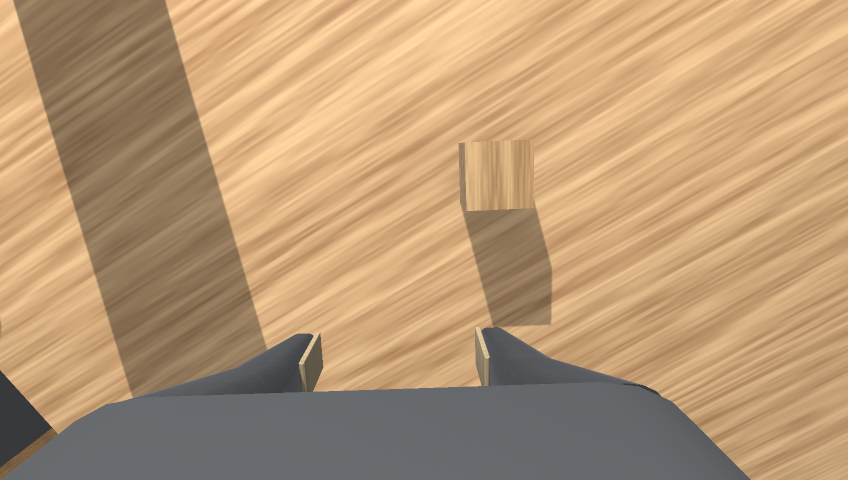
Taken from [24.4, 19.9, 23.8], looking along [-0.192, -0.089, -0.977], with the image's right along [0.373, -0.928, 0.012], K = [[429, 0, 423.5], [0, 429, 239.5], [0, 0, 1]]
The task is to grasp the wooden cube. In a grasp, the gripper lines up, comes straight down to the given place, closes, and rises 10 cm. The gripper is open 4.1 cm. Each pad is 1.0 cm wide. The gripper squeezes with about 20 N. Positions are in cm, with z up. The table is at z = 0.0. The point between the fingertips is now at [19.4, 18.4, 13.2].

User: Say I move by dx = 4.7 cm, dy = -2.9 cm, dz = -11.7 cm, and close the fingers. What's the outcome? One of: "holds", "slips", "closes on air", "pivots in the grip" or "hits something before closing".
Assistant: holds

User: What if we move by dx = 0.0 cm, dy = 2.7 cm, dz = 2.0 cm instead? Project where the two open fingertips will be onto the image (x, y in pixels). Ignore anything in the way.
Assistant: [181, 350] and [370, 343]

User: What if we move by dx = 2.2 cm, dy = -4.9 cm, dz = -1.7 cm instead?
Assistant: [508, 317] and [641, 313]

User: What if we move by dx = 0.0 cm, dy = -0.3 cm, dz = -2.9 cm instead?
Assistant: [350, 312] and [472, 309]
